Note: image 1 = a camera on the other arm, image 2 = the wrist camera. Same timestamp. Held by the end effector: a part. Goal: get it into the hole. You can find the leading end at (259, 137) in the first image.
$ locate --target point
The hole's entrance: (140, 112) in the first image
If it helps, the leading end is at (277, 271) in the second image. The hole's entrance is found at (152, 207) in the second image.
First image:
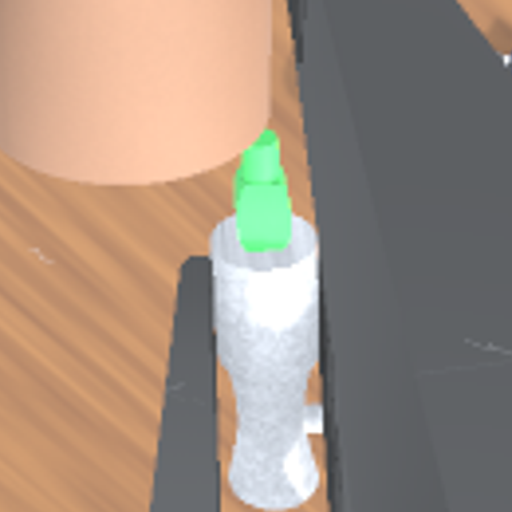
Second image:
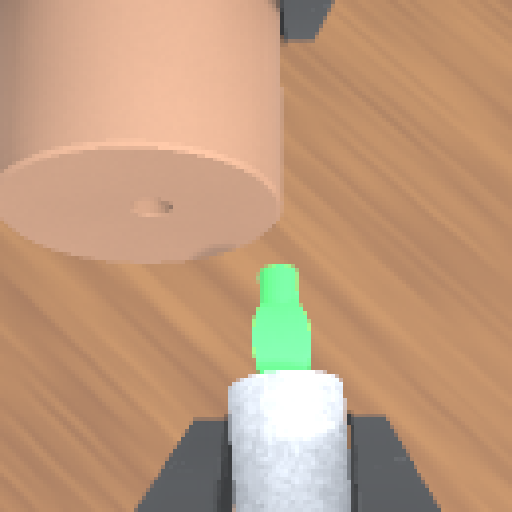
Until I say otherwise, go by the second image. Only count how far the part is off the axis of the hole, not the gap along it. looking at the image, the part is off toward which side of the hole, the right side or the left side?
the right side
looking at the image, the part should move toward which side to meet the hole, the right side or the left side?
the left side
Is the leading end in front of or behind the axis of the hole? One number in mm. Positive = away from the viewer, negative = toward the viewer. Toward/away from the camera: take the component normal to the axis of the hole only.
3.8
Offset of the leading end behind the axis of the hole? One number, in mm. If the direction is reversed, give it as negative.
3.8
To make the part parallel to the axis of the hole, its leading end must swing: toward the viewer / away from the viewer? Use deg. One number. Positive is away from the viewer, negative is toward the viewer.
0
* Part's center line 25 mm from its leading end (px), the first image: (266, 306)
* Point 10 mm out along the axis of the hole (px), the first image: (141, 184)
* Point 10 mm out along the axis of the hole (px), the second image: (151, 286)
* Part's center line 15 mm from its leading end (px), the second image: (285, 390)
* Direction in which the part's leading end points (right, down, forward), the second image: [-0.07, -0.96, 0.27]
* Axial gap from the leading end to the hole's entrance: 6.5 mm
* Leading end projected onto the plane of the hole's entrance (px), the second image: (276, 221)
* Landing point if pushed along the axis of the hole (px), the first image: (259, 90)
